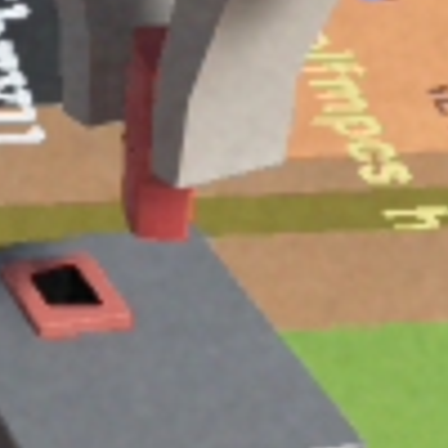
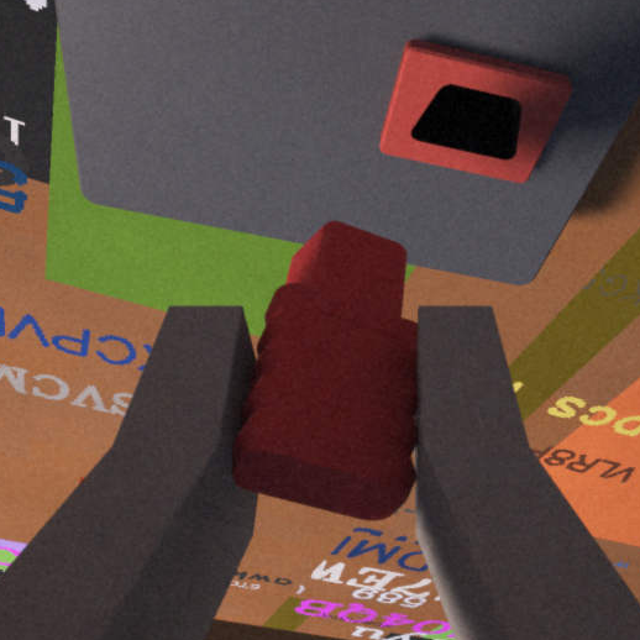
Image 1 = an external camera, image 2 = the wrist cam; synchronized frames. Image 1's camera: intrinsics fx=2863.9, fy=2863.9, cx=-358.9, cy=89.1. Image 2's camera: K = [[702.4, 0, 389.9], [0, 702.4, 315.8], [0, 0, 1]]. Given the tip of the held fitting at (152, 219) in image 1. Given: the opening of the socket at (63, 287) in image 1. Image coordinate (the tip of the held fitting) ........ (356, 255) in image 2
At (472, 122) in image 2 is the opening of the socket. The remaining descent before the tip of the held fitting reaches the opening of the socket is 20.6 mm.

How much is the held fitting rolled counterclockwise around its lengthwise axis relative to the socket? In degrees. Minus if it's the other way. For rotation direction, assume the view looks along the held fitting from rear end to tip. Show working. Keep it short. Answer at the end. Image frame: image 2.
Across its tip, its midline runs from (304, 236) to (406, 272)
Matched to the socket, that would run from (302, 243) to (409, 267)
So it's rolled about 9° clockwise
Final answer: -9
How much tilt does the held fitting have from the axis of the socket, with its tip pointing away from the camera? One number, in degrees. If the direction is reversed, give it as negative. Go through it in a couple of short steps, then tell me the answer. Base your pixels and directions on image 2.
Tip at (356, 255)
30 mm back along its center line: (326, 446)
If it were straight, that would be at (338, 448)
The difference has a component of 1.8 px closer to the camera
At about 4.58 px/mm, that's 1.8 / 4.58 = 0.4 mm
Its rear end leans asin(0.4 / 30) = 1° that way, so its tip points farther from the camera
Final answer: 1
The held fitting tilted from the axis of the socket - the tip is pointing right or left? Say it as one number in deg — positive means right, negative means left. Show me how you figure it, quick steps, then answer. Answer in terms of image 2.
Tip at (356, 255)
30 mm back along its center line: (326, 446)
If it were straight, that would be at (338, 448)
The difference has a component of 11.9 px left
At about 9.05 px/mm, that's 11.9 / 9.05 = 1.3 mm
Its rear end leans asin(1.3 / 30) = 2° that way, so its tip points right
Final answer: 2
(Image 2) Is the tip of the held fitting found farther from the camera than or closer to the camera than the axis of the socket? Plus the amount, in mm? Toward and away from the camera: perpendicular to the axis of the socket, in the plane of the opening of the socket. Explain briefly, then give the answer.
Image 2: tip at (356, 255), socket at (472, 122)
Image 1: tip at (152, 219), socket at (63, 287)
Let g be the gap along the axis, d the offset away from image 2's camera, and s the offset to the right in image 2
s ≈ -16.0 mm
In image 2 it looks 16.1 mm out along the axis: 0.57 g + 0.81 d + 0.11 s = 16.1
In image 1 it looks 13.3 mm out along the axis: 0.86 g + 0.29 d + 0.41 s = 13.3
Solving: g = 20.5 mm, d = 7.6 mm
Final answer: 7.6 mm farther
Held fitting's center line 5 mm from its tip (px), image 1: (154, 195)
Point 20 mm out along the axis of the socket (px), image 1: (68, 194)
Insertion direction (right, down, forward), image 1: [0.02, 0.90, 0.45]
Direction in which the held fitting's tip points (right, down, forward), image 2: [0.08, -0.76, 0.65]
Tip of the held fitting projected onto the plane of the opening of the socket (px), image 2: (365, 161)
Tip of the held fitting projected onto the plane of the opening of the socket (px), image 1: (145, 316)
